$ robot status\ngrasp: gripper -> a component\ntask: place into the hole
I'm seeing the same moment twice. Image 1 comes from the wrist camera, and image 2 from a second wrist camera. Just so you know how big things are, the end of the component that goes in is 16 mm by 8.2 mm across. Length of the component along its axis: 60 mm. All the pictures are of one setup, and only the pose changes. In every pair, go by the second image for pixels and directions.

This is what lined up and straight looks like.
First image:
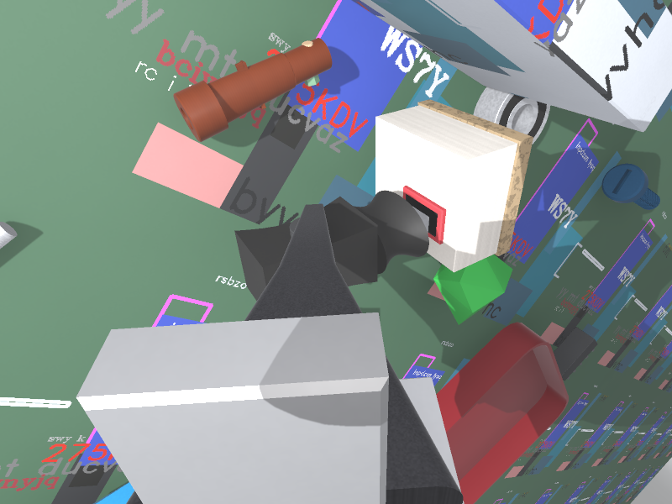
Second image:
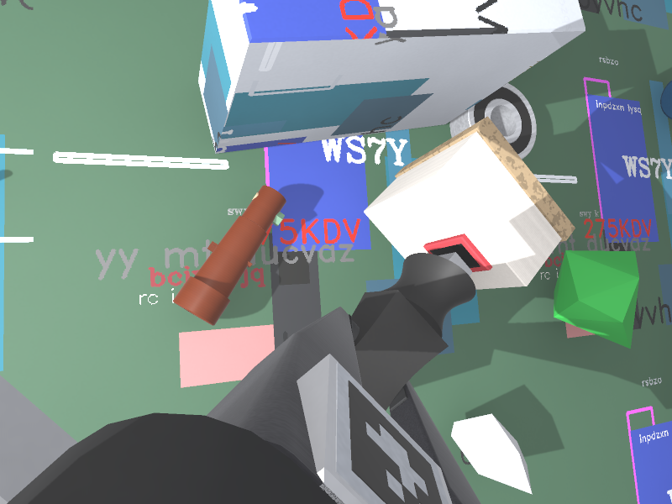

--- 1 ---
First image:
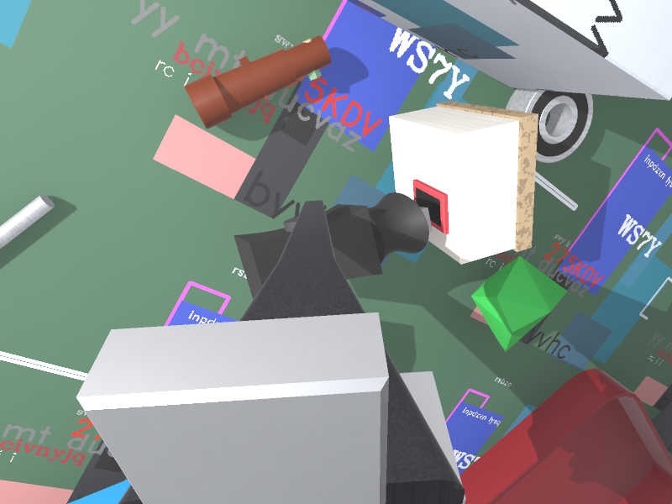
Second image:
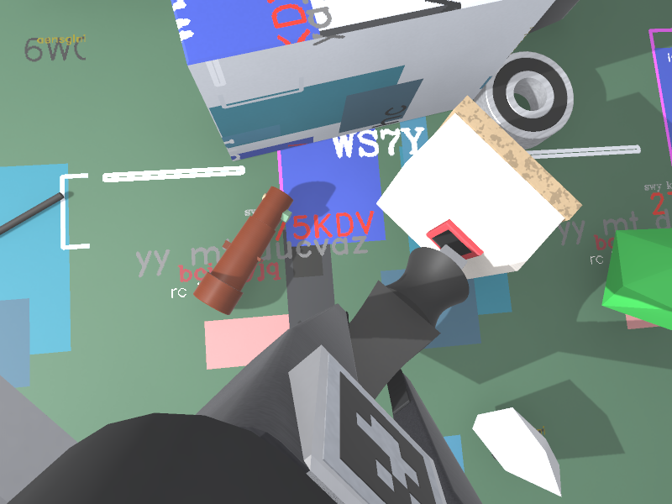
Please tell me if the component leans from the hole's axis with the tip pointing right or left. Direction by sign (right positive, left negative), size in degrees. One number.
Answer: -1.1
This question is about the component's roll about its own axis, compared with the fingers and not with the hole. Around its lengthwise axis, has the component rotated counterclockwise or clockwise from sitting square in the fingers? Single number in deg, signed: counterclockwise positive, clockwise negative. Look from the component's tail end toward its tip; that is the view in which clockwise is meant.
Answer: 24.2
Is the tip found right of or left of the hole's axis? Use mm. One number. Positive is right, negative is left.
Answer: 3.5
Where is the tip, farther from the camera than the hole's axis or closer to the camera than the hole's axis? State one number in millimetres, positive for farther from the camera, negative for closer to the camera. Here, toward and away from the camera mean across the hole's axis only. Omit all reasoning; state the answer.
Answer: 2.0

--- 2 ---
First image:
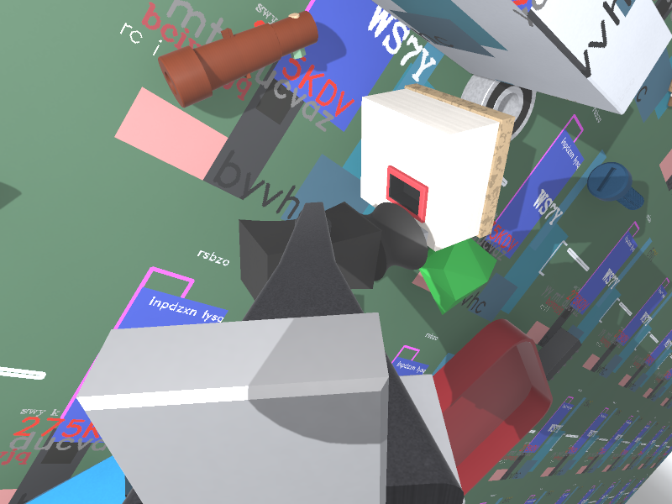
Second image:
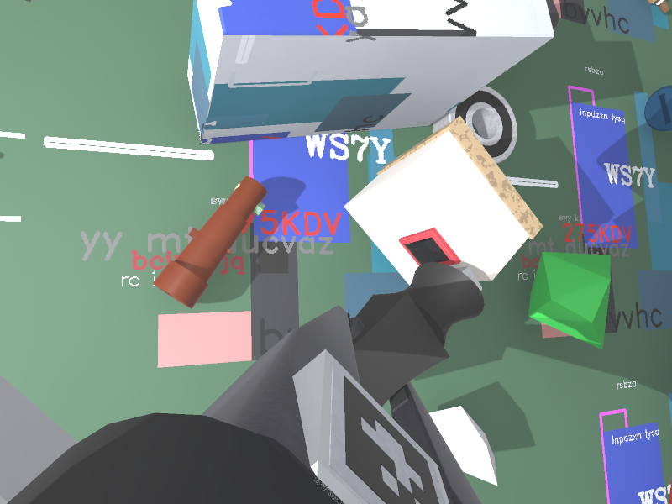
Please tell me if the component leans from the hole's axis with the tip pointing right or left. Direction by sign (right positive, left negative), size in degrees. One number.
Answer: 6.5
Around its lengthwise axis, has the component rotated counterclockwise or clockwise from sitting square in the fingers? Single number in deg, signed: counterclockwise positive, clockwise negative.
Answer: 0.0
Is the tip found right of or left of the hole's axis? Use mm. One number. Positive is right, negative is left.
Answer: 13.6
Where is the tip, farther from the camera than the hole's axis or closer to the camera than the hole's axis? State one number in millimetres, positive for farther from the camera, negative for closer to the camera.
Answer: -2.8

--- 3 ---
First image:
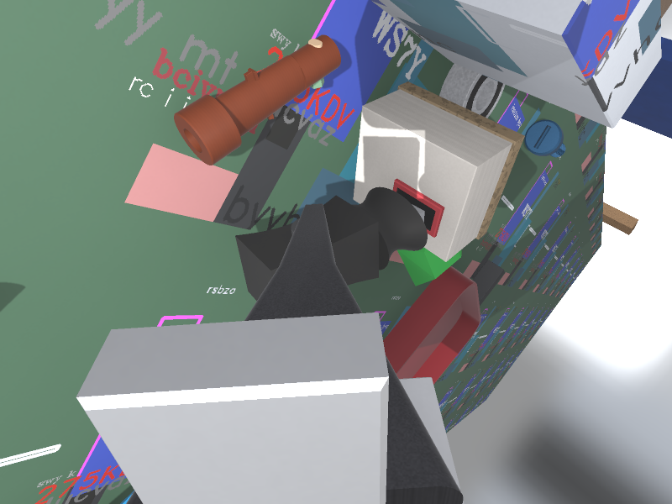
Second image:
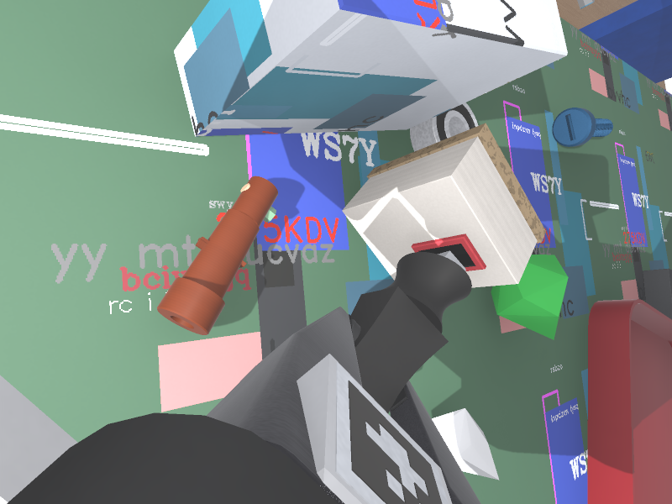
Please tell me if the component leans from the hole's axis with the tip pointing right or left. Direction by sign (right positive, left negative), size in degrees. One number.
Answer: 5.7
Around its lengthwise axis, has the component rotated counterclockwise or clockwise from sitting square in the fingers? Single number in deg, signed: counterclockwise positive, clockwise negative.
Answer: 0.1
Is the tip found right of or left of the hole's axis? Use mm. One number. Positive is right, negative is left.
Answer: 0.0
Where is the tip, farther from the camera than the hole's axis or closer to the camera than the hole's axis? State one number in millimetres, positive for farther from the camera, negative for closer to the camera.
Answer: 0.1

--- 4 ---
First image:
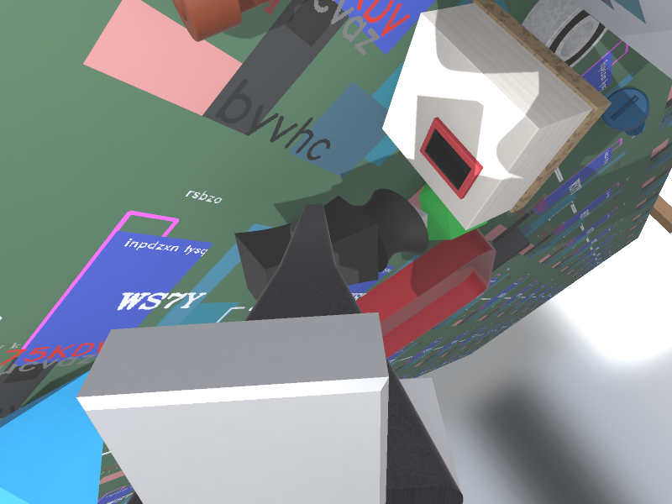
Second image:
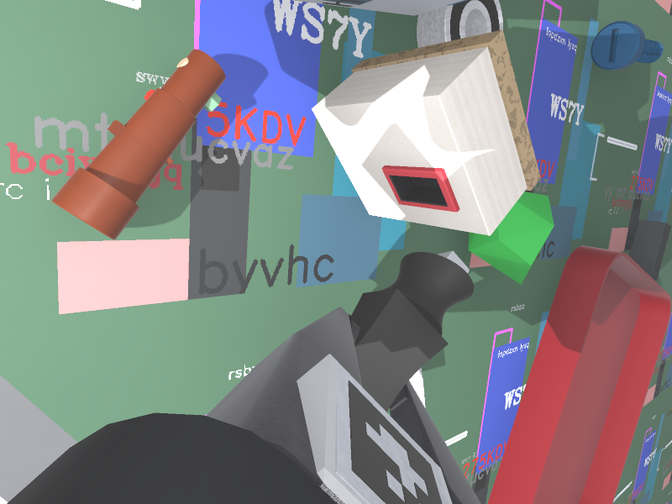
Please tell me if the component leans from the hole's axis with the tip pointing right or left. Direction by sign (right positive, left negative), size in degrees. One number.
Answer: 0.0
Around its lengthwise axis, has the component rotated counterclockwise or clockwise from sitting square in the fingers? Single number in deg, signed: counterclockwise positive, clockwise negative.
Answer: 0.0
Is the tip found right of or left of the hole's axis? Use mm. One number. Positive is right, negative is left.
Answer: 20.1
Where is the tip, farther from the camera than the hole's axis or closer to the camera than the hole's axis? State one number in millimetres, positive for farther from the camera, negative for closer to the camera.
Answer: 21.1

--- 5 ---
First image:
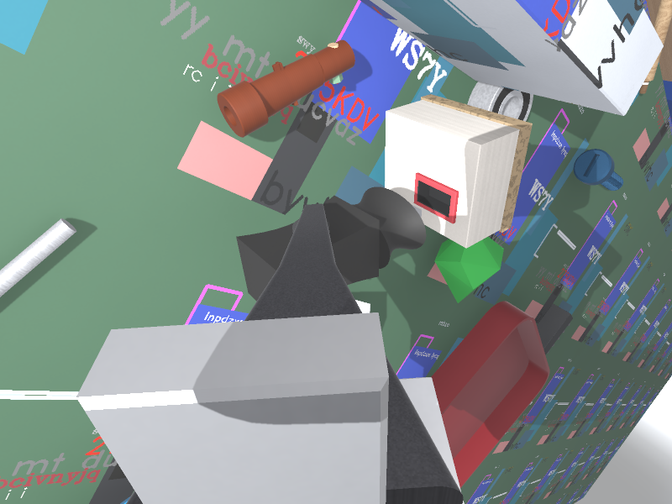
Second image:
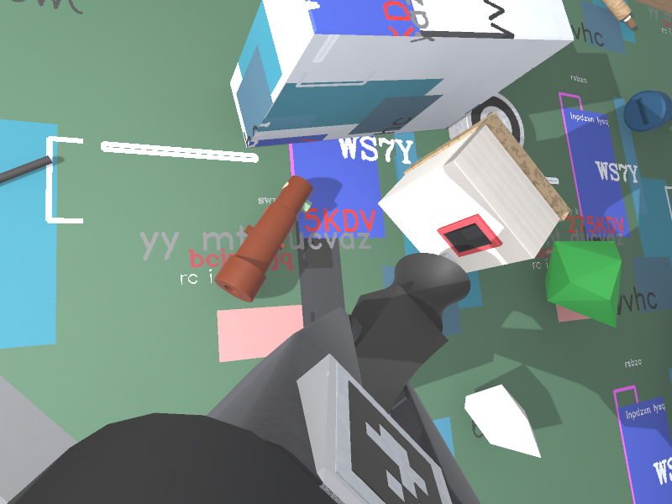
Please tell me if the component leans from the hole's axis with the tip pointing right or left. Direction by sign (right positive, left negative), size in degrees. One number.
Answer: -0.8
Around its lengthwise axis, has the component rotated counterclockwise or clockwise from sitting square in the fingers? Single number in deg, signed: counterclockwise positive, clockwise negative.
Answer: 0.0
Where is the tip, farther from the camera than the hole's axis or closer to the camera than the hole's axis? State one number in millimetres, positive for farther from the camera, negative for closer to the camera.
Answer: -5.2
